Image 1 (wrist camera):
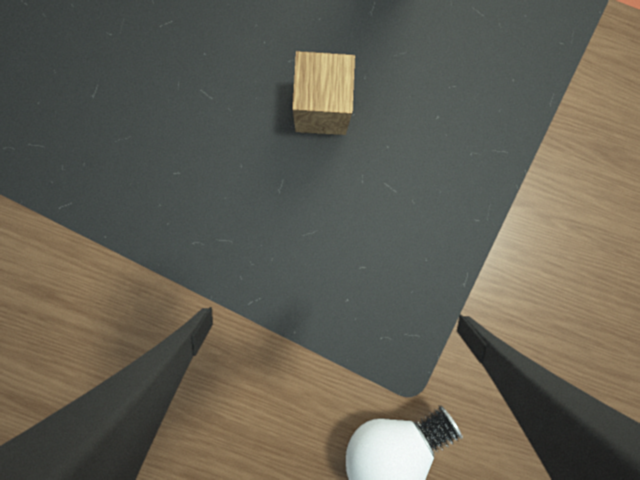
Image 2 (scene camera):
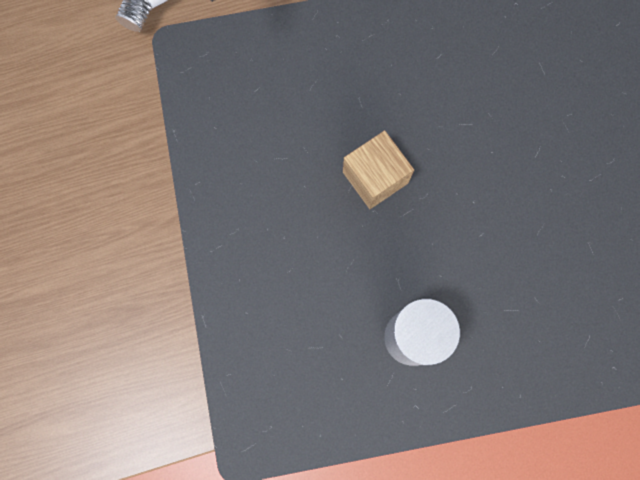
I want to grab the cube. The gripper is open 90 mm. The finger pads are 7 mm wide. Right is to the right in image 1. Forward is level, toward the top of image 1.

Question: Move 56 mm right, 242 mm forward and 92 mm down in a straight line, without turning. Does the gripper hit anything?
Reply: No
